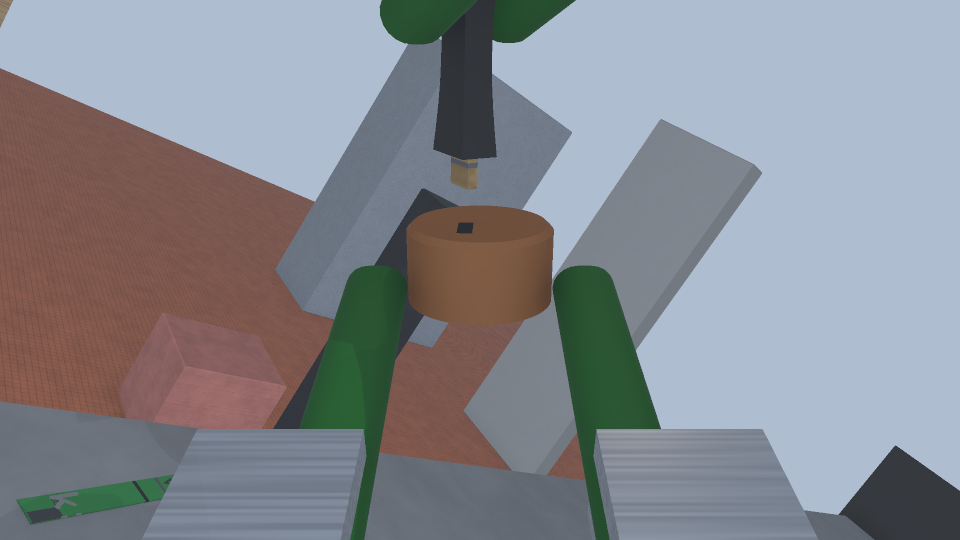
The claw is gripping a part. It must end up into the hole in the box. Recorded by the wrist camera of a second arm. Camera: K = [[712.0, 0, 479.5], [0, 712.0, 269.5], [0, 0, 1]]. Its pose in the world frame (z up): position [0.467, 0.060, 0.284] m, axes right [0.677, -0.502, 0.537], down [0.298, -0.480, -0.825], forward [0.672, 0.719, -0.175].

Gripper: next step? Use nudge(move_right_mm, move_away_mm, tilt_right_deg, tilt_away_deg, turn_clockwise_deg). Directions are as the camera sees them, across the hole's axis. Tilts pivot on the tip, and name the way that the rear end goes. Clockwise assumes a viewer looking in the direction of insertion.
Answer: nudge(0.3, -0.4, -1, 0, 32)
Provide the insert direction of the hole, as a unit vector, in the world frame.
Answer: [0.50, -0.21, -0.84]
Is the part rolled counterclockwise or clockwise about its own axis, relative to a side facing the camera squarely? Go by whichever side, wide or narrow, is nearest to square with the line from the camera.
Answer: counterclockwise
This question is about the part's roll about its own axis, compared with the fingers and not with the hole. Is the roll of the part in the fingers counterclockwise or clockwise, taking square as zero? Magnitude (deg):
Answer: 2° counterclockwise
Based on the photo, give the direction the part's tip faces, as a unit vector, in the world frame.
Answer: [0.49, -0.20, -0.85]
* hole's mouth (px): (465, 227)
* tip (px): (463, 185)
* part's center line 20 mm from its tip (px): (465, 78)
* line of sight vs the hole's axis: 74°
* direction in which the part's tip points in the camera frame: [-0.03, 0.94, 0.34]
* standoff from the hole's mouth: 8.3 mm
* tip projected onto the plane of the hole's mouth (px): (463, 227)
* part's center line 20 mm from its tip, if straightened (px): (463, 78)
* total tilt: 1°
